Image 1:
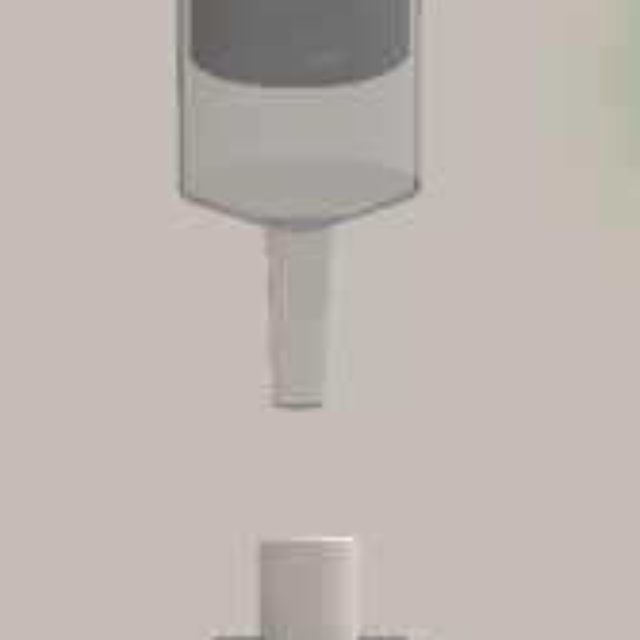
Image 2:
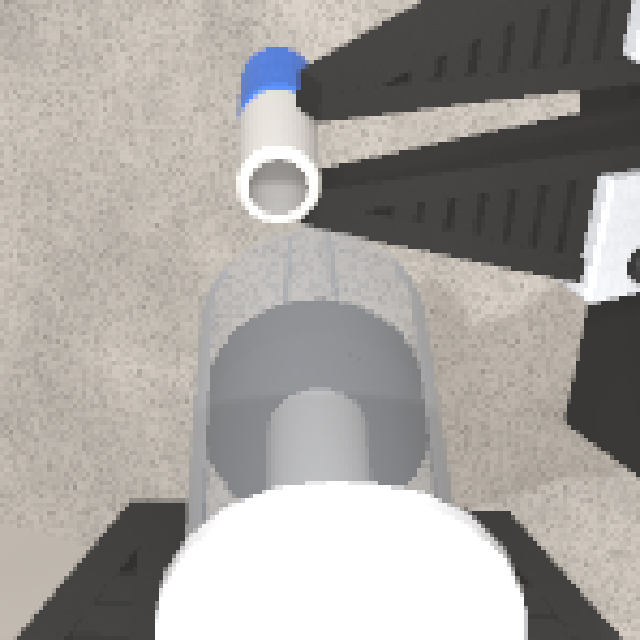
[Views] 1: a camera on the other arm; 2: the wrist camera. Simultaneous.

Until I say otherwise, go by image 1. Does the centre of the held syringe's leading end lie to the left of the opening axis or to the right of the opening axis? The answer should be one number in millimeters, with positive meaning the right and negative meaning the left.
-0.9

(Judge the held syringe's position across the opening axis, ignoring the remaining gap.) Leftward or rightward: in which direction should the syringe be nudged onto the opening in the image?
Rightward

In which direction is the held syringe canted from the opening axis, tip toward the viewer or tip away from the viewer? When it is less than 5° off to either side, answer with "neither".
neither

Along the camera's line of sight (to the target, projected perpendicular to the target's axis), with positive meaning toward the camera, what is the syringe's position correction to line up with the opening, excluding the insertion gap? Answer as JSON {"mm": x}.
{"mm": -3.2}

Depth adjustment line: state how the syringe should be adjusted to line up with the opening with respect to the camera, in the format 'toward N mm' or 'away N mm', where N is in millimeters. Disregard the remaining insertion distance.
away 3.2 mm
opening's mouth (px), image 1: (308, 538)
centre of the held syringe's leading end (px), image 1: (298, 405)
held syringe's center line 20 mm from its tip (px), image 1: (299, 175)
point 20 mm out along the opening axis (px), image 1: (308, 315)
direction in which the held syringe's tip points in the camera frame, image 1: [0.00, 1.00, 0.07]
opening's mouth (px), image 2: (278, 187)
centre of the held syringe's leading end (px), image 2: (309, 246)
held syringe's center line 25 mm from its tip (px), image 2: (314, 366)
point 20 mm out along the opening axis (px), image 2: (279, 271)
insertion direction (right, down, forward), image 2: [0.00, -0.56, 0.83]
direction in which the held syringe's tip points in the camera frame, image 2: [0.00, -0.56, 0.83]
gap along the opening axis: 11.6 mm
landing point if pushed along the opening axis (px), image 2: (307, 199)
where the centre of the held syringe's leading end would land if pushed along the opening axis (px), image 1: (298, 537)
